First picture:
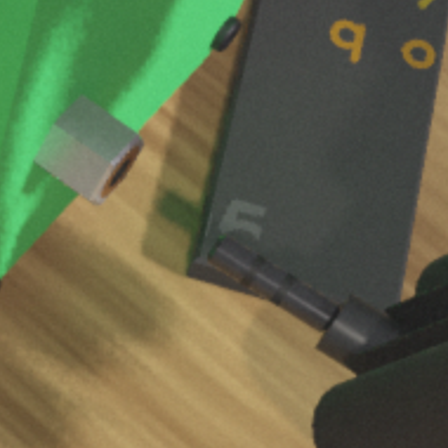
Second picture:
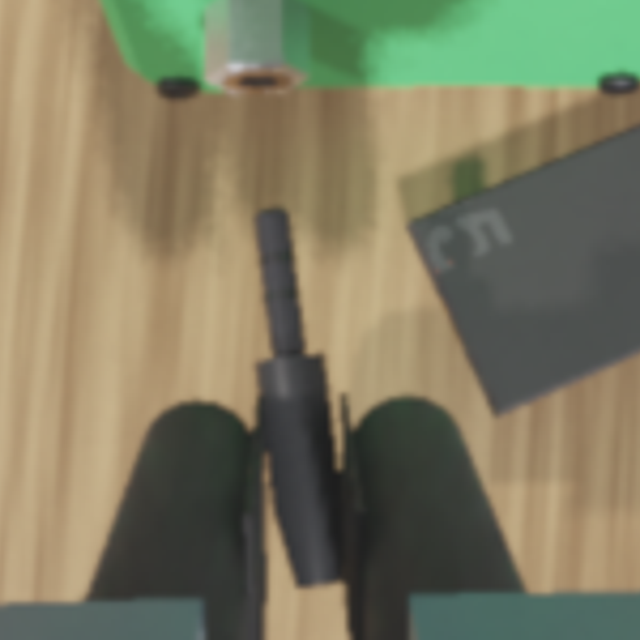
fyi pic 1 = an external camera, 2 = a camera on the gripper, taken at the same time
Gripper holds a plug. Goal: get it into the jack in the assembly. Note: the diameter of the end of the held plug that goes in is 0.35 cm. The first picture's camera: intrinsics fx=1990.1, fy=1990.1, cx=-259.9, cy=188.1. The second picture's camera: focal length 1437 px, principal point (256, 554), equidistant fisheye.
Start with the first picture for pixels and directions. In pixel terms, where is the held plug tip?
(213, 246)

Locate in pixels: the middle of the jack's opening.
(119, 172)

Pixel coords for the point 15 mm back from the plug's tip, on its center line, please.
(341, 326)

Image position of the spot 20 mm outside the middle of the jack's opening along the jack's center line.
(282, 285)

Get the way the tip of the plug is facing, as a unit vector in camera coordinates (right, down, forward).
[-0.81, -0.54, 0.23]

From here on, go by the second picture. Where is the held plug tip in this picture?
(270, 210)

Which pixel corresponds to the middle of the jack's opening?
(257, 81)

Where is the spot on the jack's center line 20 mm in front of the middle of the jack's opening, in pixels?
(262, 291)

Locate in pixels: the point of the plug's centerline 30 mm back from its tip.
(311, 529)

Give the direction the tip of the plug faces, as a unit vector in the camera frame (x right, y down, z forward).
[-0.13, -0.99, -0.07]

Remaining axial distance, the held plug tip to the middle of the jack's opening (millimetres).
12 mm

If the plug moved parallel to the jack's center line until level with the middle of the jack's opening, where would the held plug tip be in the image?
(267, 90)

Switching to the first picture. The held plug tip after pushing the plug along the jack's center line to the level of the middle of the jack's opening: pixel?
(119, 180)

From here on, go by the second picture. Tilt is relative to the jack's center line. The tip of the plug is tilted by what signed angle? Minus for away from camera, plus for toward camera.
+4°

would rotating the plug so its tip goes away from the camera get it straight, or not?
yes

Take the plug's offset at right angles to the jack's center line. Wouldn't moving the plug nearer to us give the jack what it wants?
Yes

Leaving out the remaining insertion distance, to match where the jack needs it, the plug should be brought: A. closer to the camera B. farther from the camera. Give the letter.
A

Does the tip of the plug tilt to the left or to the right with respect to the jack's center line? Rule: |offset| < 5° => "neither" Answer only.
left
